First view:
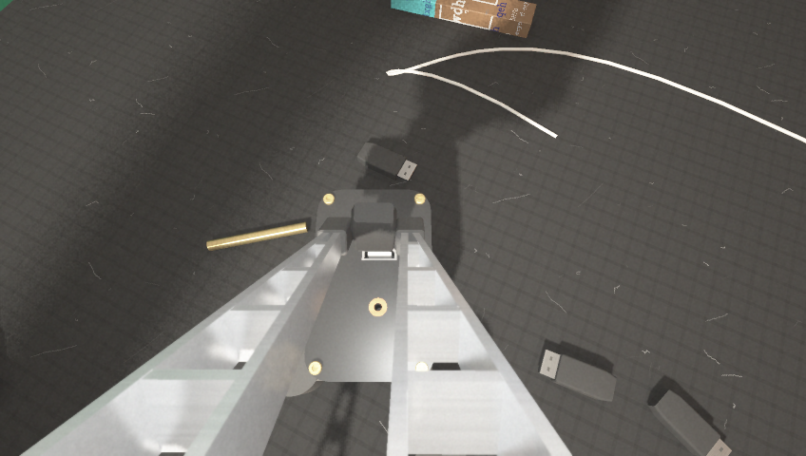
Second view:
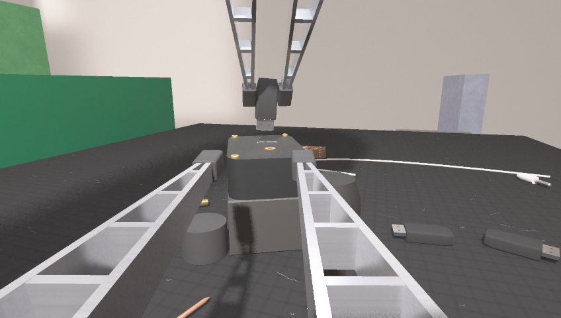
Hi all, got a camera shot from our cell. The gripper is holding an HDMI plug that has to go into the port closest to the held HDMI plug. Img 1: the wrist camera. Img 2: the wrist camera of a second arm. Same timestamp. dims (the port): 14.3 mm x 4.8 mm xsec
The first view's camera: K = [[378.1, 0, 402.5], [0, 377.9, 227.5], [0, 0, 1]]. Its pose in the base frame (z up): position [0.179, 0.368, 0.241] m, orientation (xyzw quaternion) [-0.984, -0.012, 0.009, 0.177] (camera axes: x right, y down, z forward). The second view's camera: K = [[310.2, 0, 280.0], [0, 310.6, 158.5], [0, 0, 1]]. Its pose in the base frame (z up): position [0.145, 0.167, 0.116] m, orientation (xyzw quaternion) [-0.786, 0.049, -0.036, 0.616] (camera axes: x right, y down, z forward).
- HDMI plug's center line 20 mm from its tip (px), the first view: (374,232)
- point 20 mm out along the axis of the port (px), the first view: (376,240)
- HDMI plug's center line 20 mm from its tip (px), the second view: (266,105)
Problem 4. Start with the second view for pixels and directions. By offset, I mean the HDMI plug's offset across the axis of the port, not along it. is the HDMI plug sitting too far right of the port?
no
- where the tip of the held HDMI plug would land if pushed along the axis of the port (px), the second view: (264,142)
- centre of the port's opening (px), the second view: (266,142)
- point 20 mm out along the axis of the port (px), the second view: (266,117)
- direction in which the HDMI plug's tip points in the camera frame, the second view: [-0.08, 0.97, 0.23]
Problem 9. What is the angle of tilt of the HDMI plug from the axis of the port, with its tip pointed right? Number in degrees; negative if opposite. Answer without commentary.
-4.6
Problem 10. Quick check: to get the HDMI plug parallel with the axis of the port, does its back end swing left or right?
left
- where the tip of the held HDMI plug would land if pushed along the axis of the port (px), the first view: (376,253)
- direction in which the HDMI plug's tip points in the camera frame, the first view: [-0.07, 0.34, 0.94]
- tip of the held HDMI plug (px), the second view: (264,129)
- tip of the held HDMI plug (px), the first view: (374,247)
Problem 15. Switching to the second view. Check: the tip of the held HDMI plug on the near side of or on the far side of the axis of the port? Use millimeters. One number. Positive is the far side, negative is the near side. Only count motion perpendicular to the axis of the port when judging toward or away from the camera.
-0.3
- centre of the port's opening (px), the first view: (379,253)
